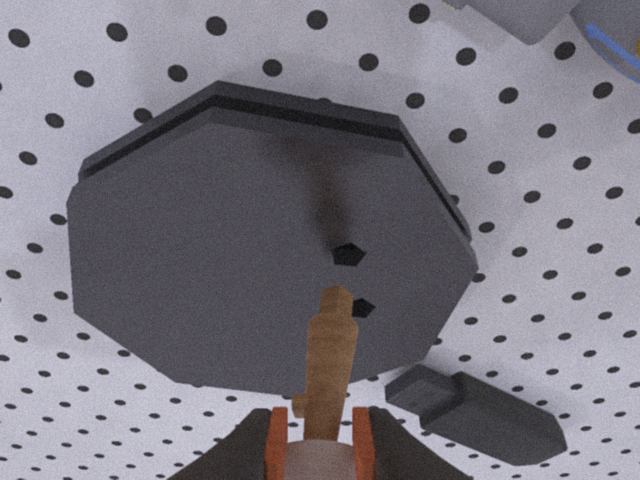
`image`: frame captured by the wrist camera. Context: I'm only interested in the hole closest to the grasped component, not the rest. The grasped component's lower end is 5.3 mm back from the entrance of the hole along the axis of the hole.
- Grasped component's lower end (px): (337, 294)
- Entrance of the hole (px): (347, 255)
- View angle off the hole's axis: 47°
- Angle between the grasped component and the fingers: 36°
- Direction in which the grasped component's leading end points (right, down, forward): [0.11, -0.70, 0.71]
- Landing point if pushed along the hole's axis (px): (336, 270)
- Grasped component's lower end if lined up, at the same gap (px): (348, 279)
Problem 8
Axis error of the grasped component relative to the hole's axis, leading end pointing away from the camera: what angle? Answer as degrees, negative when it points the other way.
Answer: +2
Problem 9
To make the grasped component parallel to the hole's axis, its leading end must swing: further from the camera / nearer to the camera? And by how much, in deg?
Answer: 2° nearer
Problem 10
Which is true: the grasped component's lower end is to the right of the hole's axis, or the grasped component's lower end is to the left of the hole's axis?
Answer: Left
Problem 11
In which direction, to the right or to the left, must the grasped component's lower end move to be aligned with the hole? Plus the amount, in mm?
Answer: 2.0 mm right
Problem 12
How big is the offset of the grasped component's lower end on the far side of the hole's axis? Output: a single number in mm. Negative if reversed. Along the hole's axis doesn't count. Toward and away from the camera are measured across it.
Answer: +3.6
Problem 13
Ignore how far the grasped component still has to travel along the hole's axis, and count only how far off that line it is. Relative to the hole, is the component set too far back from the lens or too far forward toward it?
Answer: Too far back from the lens, 3.6 mm.
